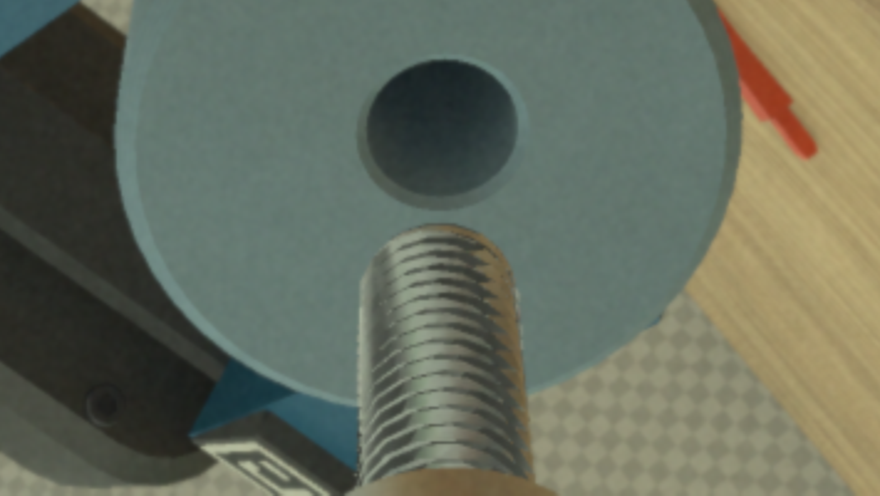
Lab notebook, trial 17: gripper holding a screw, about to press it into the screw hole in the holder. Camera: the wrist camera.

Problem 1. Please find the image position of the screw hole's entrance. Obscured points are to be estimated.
[443, 133]
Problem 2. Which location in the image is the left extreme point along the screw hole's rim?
[367, 144]
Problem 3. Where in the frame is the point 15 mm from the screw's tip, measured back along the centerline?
[442, 404]
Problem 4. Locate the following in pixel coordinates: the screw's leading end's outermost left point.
[363, 297]
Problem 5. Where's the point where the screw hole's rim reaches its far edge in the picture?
[452, 200]
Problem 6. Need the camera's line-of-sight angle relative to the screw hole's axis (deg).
27
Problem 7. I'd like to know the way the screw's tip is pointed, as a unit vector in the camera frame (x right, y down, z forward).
[0.00, -0.32, 0.95]
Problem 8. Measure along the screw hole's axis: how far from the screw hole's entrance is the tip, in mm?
19 mm
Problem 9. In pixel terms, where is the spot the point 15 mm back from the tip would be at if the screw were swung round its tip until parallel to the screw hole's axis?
[453, 403]
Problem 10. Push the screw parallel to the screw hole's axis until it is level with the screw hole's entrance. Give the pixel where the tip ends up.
[423, 169]
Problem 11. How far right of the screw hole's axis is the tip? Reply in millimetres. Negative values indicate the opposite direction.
-2
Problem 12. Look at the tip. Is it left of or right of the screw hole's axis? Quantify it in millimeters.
2 mm left
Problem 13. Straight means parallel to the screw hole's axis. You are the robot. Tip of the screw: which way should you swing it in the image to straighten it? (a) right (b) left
b
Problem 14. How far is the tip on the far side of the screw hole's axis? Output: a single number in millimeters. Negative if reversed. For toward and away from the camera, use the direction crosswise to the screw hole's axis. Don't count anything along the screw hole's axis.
3
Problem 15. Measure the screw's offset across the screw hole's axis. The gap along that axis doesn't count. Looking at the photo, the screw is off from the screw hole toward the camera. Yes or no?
No
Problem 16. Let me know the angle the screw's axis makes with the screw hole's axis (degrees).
3
